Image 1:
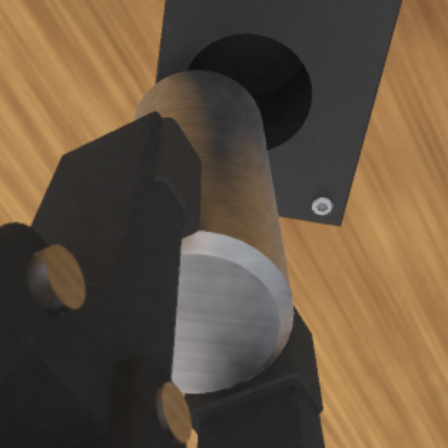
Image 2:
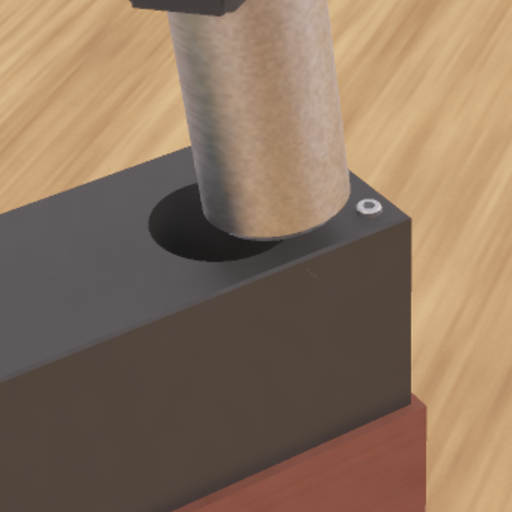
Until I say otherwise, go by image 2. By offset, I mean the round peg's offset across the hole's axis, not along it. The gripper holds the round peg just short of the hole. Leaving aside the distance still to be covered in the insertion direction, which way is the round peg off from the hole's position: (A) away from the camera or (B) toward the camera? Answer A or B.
B

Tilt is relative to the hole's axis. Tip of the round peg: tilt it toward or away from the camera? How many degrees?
Away, 2°

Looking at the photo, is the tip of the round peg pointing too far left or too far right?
It's pointing too far right.

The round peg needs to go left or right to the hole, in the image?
Left
